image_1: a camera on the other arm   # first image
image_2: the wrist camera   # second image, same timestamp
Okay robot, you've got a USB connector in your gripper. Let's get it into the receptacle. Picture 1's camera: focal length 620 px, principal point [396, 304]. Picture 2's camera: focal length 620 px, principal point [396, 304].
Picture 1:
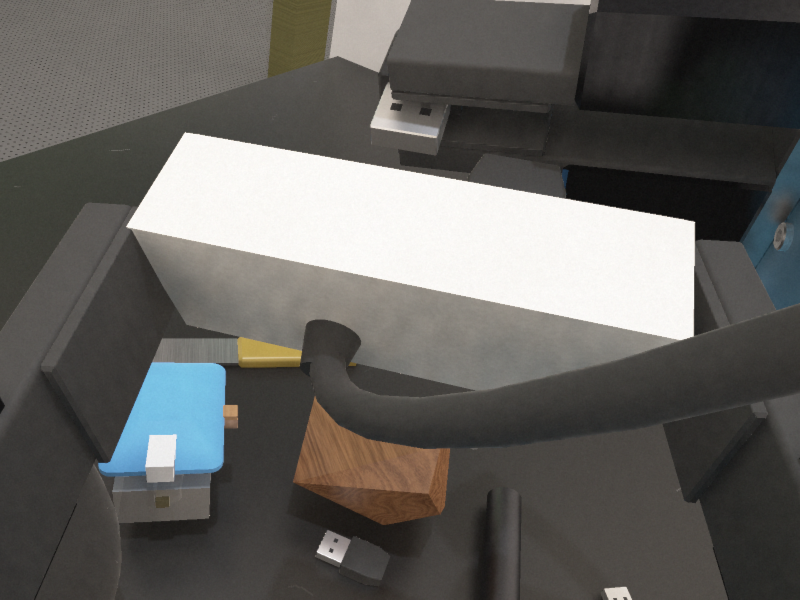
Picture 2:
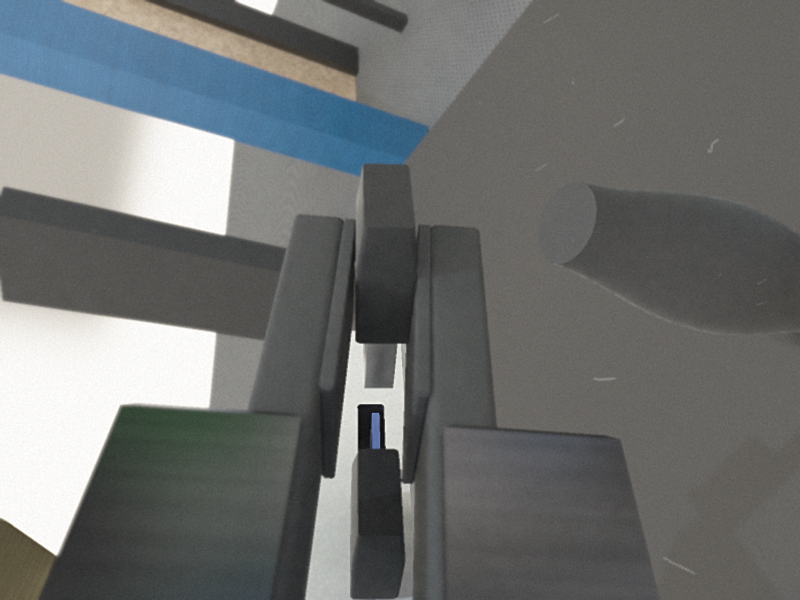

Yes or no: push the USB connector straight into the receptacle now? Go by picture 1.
Yes. It's lined up and straight, so guide it straight in.

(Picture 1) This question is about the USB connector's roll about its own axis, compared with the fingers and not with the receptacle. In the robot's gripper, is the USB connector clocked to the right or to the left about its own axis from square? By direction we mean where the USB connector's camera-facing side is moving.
Right

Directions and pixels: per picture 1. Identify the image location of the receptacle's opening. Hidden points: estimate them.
[369, 235]

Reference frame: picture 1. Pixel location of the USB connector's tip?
[403, 141]

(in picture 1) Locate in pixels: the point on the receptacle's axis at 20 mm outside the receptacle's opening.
[400, 146]

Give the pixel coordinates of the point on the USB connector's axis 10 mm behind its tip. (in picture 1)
[416, 103]

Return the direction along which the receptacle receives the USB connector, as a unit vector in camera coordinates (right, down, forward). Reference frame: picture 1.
[-0.25, 0.82, -0.51]

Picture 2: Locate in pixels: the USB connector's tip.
[377, 357]

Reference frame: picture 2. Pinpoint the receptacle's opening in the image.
[371, 433]

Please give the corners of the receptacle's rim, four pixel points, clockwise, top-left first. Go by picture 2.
[357, 404], [384, 404], [386, 464], [357, 464]

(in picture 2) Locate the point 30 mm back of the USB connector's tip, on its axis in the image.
[387, 199]

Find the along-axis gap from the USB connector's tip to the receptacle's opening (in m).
0.0214 m

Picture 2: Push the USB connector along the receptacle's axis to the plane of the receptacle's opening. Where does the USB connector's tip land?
[371, 433]

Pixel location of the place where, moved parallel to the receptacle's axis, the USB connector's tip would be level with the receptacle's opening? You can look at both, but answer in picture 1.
[369, 236]
